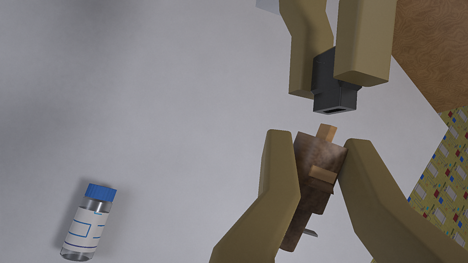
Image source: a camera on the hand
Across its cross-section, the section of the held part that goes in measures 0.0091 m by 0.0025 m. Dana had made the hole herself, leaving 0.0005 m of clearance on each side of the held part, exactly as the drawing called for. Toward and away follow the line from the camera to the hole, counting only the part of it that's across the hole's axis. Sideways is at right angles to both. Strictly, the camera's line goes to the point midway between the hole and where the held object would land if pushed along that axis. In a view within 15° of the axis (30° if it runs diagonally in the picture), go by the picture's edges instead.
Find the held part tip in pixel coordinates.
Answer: [328, 125]
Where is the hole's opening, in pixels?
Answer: [333, 110]
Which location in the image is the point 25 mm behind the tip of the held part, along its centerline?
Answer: [303, 186]
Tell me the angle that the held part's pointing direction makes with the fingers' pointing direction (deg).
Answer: 56°
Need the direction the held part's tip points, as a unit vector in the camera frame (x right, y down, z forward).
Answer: [0.35, -0.94, -0.06]
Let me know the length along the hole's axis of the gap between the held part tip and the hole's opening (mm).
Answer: 6.0 mm
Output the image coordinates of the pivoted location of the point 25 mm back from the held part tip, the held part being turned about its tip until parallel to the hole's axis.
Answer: [323, 192]
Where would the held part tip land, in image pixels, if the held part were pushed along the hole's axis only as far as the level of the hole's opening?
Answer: [329, 109]
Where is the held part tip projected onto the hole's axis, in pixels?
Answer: [332, 126]
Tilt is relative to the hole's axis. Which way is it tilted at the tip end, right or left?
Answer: right
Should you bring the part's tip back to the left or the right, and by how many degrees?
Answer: The left, 17°
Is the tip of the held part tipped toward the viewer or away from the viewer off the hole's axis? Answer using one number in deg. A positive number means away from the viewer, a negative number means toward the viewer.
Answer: -5
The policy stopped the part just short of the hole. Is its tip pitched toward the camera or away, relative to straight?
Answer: Its tip is pitched toward the camera.
